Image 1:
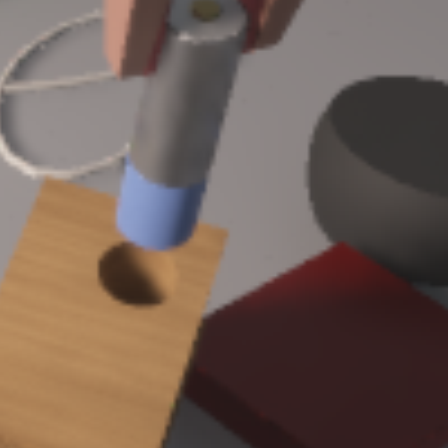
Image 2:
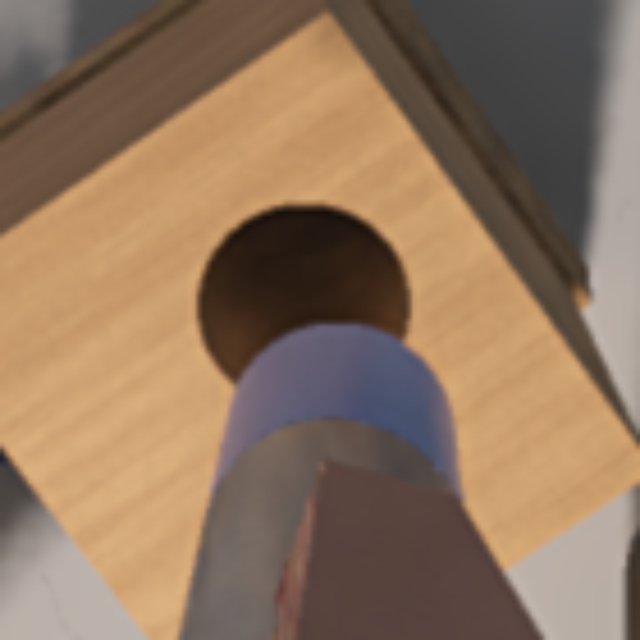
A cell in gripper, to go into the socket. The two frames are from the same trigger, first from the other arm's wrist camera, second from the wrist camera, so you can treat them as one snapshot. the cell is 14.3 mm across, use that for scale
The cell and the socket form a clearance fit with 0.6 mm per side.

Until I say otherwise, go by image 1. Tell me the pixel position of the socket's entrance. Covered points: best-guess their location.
(138, 273)

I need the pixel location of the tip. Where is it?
(155, 222)

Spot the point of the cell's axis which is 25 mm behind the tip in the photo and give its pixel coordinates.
(178, 124)

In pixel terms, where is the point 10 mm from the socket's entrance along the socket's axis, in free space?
(145, 243)

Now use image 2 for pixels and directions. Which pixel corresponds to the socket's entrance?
(304, 306)

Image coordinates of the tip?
(340, 434)

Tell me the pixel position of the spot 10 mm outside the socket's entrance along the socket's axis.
(308, 362)

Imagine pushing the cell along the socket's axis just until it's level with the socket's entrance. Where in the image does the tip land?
(327, 318)

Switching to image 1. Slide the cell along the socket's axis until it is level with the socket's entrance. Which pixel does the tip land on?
(140, 281)

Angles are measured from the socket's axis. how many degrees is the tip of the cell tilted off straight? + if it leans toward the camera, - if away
+6°

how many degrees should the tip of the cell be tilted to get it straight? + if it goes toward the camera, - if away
-6°

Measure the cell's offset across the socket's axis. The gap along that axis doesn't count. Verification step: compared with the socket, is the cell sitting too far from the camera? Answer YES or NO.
NO

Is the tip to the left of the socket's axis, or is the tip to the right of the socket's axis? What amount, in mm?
0.7 mm right

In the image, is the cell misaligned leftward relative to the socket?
No
